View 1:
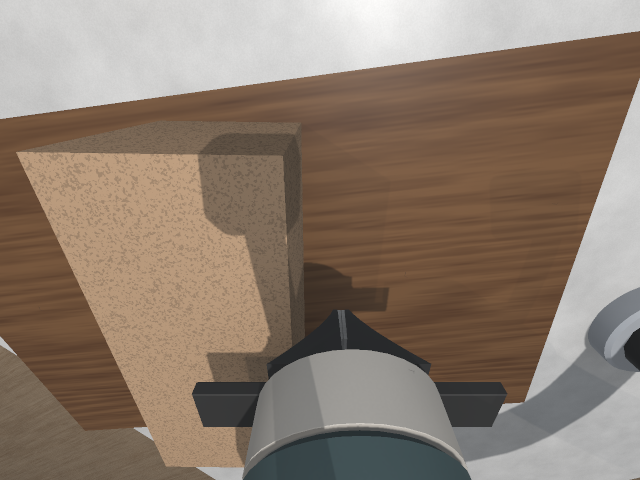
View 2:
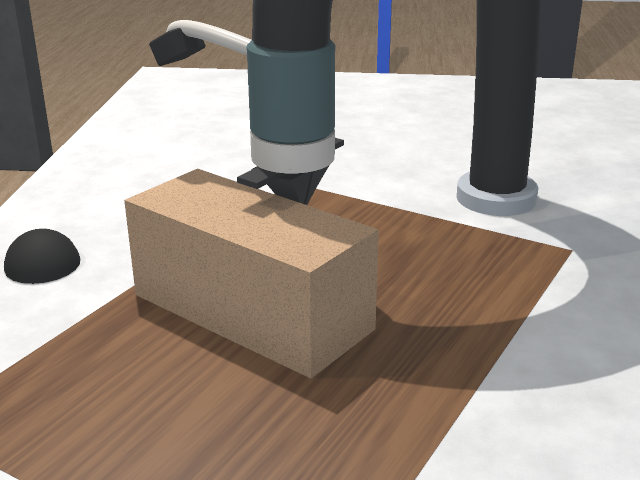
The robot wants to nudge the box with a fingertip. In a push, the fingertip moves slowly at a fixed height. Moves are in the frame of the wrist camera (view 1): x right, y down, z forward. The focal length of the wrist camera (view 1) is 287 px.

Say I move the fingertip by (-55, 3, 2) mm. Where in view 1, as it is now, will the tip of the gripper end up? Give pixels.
(245, 324)

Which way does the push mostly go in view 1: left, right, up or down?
left

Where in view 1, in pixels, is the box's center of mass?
(231, 300)

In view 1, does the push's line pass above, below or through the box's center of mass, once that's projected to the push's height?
Through it

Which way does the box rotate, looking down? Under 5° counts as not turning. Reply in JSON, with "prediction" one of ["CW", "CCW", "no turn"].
{"prediction": "no turn"}
